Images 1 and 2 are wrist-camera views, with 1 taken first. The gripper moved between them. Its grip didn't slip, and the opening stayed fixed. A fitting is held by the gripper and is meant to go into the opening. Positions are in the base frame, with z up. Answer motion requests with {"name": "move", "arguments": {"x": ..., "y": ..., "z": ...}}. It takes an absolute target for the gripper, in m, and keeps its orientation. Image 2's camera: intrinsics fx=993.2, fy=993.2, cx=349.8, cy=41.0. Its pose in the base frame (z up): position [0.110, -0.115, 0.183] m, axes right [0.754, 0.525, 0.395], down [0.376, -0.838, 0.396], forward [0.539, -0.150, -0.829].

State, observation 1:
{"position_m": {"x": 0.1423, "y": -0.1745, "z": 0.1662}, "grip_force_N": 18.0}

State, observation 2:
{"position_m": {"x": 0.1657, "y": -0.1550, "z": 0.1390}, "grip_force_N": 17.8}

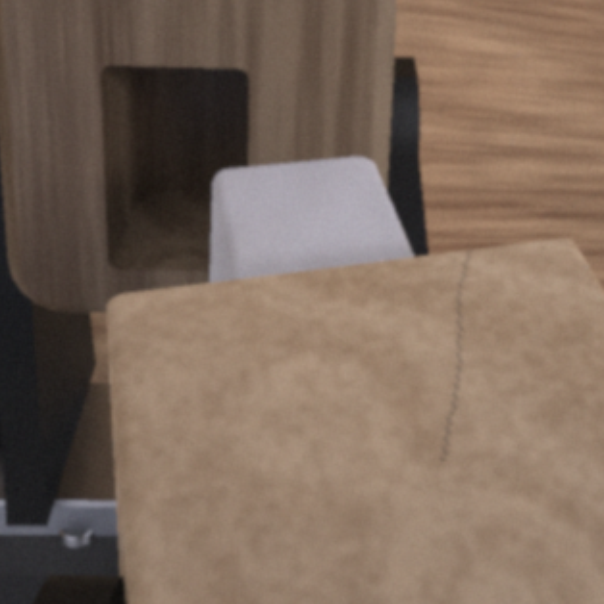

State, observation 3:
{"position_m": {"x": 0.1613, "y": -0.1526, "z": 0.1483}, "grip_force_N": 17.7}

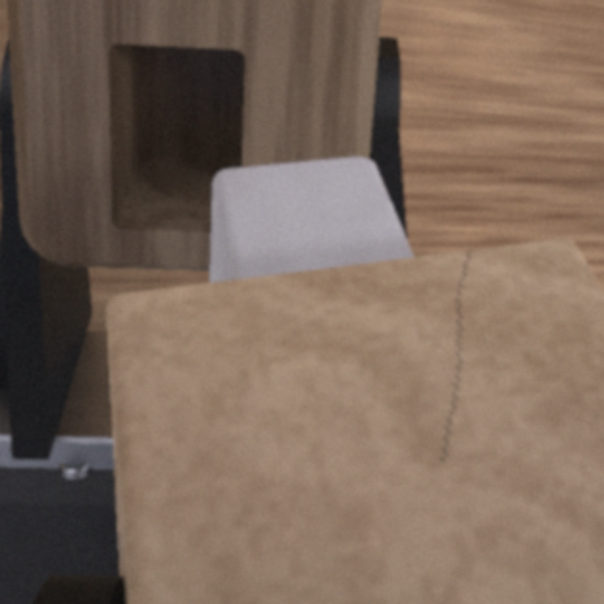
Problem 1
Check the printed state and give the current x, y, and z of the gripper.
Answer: {"x": 0.1613, "y": -0.1526, "z": 0.1483}

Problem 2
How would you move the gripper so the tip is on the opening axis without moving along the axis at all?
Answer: {"name": "move", "arguments": {"x": 0.1514, "y": -0.1583, "z": 0.1438}}
